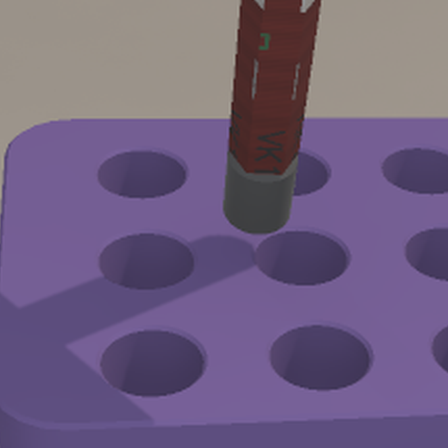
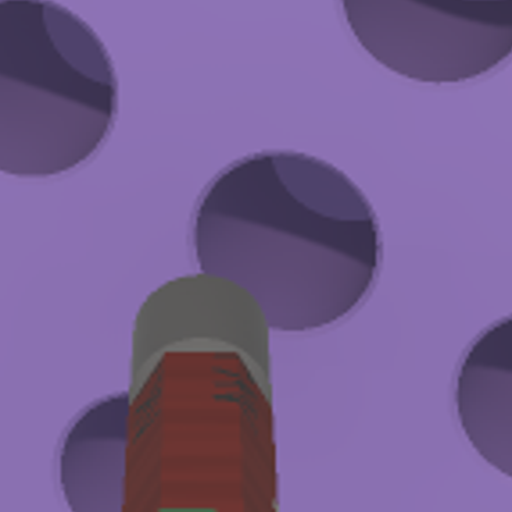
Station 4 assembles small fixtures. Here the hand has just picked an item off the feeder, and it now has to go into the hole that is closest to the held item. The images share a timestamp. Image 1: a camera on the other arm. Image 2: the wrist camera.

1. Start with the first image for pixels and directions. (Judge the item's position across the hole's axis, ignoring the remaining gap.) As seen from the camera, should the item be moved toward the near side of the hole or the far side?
near

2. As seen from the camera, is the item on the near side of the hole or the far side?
far

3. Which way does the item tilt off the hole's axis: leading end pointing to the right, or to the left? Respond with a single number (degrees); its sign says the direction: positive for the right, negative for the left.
-4

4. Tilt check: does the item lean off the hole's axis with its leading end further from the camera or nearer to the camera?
Further

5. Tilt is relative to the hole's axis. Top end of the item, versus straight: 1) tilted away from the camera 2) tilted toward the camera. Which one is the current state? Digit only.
2

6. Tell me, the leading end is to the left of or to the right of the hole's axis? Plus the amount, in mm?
7.5 mm left

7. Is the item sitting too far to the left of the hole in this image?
Yes
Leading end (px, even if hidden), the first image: [256, 213]
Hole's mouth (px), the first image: [301, 254]
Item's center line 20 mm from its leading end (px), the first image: [266, 121]
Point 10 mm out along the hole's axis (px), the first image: [304, 203]
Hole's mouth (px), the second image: [283, 245]
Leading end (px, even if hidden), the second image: [200, 330]
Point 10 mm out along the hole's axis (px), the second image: [259, 285]
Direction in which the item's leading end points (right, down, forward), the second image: [0.00, -0.34, 0.94]
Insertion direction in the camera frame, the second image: [0.22, -0.26, 0.94]
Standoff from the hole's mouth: 6.8 mm
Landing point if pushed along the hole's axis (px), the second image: [219, 303]
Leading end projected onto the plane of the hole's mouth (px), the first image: [255, 247]
